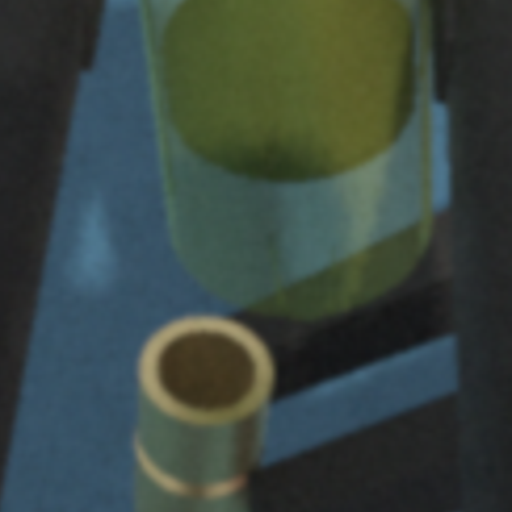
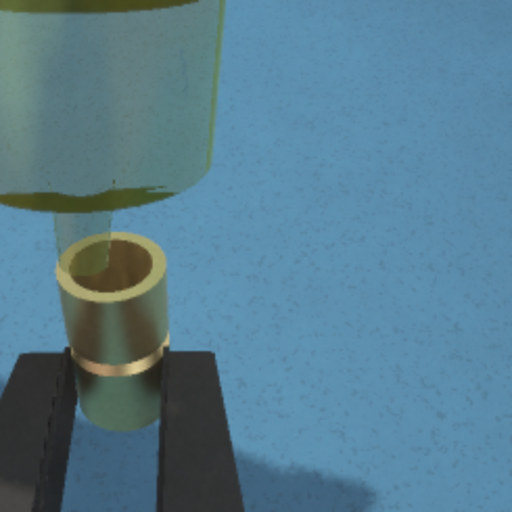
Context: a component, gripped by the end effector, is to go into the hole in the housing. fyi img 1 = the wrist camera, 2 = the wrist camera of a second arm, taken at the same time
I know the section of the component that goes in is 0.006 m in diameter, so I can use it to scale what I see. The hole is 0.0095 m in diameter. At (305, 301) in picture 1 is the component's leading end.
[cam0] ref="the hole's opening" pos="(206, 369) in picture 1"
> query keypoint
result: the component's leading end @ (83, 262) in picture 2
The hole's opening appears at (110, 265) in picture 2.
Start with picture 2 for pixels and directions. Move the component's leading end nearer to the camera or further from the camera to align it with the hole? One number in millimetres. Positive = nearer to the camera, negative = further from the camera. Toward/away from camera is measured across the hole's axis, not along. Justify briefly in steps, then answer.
Picture 2: leading end at (83, 262), hole at (110, 265)
Picture 1: leading end at (305, 301), hole at (206, 369)
Let g be the gap along the axis, d the offset away from picture 2's camera, and s the offset to the right in picture 2
s ≈ -2.8 mm
In picture 2 it looks 0.5 mm out along the axis: 0.78 g + 0.62 d + 0.01 s = 0.5
In picture 1 it looks 7.1 mm out along the axis: 0.61 g - 0.48 d + 0.63 s = 7.1
Solving: g = 7.6 mm, d = -8.8 mm
=> -8.8
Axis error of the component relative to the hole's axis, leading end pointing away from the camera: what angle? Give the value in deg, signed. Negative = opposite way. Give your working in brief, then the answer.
Leading end at (83, 262)
20 mm back along its center line: (81, 64)
If it were straight, that would be at (61, 74)
The difference has a component of 9.6 px further from the camera
At about 4.68 px/mm, that's 9.6 / 4.68 = 2.1 mm
Its rear end leans asin(2.1 / 20) = 6° that way, so its leading end points nearer to the camera
=> -6
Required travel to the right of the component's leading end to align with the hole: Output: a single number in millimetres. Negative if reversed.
+2.8
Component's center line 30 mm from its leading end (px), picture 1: (289, 67)
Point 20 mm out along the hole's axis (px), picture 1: (218, 229)
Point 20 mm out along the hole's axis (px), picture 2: (95, 106)
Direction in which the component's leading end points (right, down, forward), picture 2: [-0.08, 0.76, 0.65]
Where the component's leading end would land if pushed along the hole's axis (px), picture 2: (91, 320)
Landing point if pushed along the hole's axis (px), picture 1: (298, 352)
